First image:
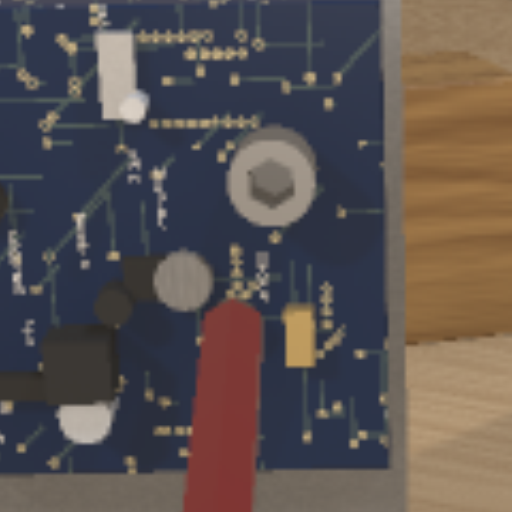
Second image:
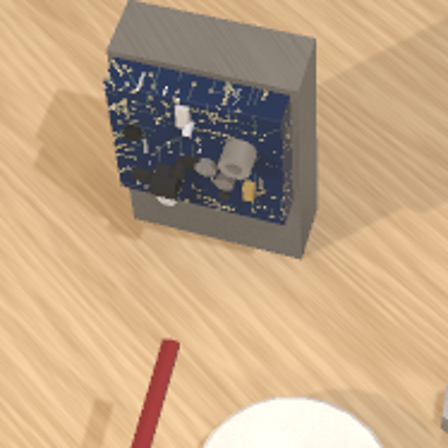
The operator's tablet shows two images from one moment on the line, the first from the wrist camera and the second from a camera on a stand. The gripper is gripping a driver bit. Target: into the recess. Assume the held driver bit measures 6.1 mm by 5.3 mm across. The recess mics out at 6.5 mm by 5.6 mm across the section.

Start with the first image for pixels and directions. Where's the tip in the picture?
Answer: (233, 326)

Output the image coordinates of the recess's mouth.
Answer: (271, 183)

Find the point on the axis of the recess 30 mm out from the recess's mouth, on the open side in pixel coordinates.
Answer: (257, 245)

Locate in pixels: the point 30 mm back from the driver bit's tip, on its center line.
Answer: (221, 478)

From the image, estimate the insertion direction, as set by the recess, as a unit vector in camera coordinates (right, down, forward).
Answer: [0.00, -0.44, 0.90]

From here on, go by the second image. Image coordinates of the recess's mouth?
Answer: (233, 169)

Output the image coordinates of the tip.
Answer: (171, 341)

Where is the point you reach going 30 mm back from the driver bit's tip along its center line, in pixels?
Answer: (144, 435)

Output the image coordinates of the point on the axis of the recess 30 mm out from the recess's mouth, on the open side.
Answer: (207, 244)

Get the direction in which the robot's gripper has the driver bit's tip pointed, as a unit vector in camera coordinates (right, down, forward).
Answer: [0.28, -0.81, 0.51]

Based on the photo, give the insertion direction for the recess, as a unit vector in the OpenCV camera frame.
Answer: [0.32, -0.74, 0.60]

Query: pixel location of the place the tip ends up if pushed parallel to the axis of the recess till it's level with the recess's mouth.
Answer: (233, 166)

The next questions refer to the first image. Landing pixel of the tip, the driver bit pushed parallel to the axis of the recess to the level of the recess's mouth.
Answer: (270, 168)

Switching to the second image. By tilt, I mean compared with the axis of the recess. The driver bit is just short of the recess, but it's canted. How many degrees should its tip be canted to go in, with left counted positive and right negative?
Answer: -3°

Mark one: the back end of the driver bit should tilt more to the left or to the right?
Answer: left

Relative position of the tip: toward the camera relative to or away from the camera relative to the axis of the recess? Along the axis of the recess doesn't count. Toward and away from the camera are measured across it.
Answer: Toward

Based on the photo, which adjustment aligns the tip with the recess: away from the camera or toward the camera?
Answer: Away

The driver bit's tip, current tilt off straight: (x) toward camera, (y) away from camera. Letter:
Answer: x

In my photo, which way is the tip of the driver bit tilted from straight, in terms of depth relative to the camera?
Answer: Toward the camera

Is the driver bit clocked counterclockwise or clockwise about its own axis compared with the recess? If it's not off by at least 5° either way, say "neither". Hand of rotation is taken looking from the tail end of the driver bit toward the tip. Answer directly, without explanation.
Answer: neither

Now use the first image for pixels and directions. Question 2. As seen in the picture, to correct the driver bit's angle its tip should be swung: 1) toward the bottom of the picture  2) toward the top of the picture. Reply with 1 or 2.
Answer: 1

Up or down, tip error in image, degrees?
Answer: Up 7°
